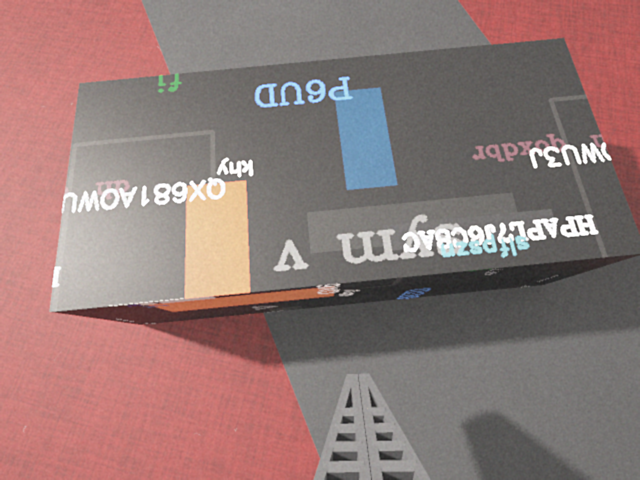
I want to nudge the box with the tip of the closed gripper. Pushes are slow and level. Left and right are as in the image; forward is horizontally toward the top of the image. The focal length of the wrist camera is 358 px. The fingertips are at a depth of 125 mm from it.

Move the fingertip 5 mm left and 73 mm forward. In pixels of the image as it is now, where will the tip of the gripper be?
[339, 193]

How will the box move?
It slides along with almost no turn.
